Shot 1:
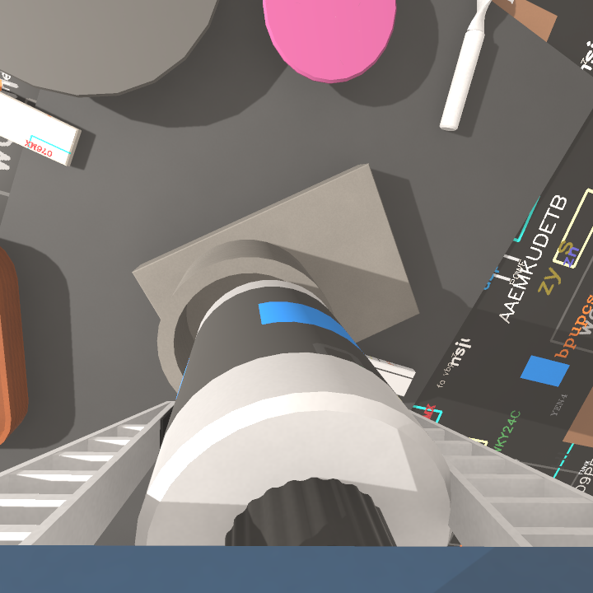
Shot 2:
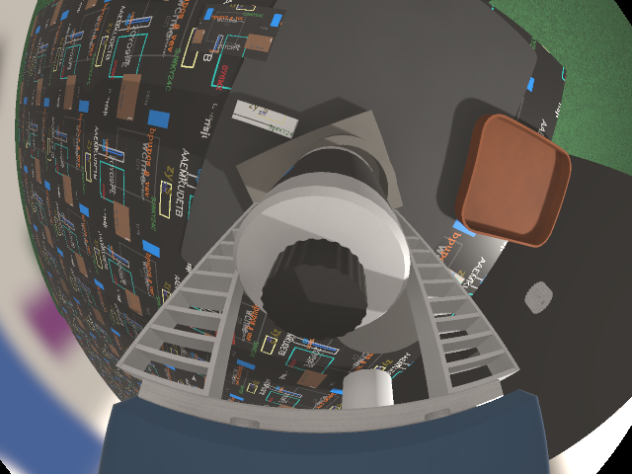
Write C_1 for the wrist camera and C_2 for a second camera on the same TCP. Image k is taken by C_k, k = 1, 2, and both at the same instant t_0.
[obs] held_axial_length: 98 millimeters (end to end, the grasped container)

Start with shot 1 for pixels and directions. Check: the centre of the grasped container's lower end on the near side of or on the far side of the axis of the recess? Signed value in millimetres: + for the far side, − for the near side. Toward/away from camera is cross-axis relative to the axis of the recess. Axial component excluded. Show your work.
Shot 1: leading end at (268, 348), recess at (250, 345)
Shot 2: leading end at (332, 190), recess at (343, 190)
Let g be the gap along the axis, d the offset away from shot 1's camera, and s the offset to the right in shot 1
s ≈ 6.8 mm
In shot 1 it looks 1.8 mm out along the axis: 0.41 g + 0.91 d - 0.05 s = 1.8
In shot 2 it looks -0.6 mm out along the axis: 0.26 g - 0.97 d = -0.6
Solving: g = 2.4 mm, d = 1.3 mm
Final answer: 1.3
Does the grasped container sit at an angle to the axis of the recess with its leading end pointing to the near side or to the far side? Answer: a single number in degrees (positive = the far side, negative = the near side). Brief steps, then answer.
If it were straight, the grasped container would be seen about 25° from end-on
It's seen about 23° from end-on
Its back end leans 25 - 23 = 2° to the near side, so its leading end points to the far side
Final answer: 2
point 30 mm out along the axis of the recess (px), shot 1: (252, 385)
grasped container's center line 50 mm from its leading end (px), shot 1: (282, 422)
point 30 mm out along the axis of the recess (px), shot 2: (343, 206)
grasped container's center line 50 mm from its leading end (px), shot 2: (326, 225)
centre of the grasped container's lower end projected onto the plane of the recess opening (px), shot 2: (332, 189)
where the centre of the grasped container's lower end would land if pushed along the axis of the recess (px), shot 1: (268, 345)
